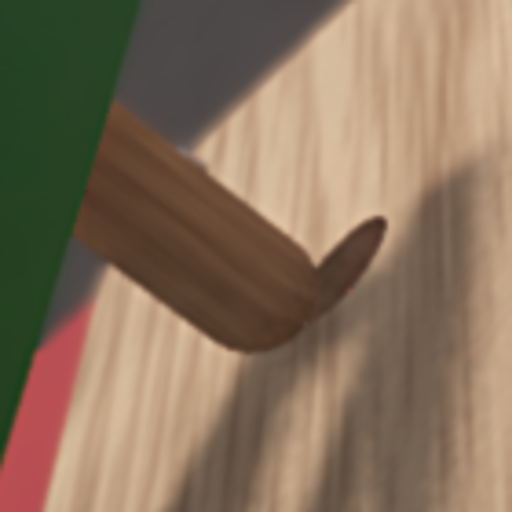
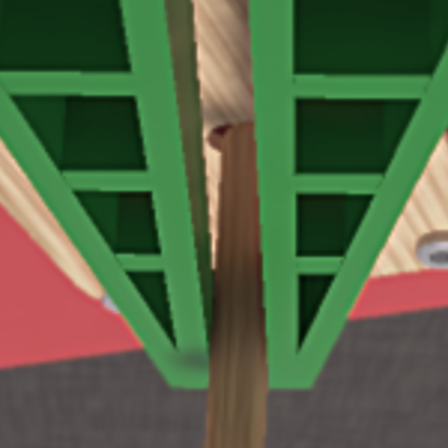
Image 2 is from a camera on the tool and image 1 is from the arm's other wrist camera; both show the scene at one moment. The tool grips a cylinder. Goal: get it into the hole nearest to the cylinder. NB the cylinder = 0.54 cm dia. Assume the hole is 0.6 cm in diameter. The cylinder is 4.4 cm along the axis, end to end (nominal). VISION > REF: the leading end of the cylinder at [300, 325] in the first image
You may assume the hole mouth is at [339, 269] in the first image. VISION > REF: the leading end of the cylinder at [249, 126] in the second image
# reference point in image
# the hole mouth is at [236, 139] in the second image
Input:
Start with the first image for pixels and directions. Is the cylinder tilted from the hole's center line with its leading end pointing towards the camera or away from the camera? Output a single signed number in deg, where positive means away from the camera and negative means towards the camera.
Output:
0.1
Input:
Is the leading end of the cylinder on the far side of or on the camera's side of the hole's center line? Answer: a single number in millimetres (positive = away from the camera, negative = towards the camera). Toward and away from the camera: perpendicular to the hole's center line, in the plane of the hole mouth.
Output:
-1.2
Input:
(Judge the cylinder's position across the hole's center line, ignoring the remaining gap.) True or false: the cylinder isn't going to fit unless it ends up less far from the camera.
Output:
False
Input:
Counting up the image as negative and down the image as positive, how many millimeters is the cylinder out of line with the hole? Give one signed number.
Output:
+2.9 mm
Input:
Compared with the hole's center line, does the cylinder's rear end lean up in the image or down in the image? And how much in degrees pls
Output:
up, 0.7 deg
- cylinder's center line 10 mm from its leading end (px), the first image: [127, 193]
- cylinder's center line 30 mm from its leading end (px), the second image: [236, 402]
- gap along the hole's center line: 0.2 mm
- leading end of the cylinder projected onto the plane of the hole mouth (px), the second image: [249, 124]
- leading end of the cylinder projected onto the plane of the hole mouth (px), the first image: [302, 327]
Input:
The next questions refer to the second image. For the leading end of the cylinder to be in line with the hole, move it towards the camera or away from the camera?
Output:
away
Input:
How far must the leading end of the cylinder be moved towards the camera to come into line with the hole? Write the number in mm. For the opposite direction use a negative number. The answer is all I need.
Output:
-2.9
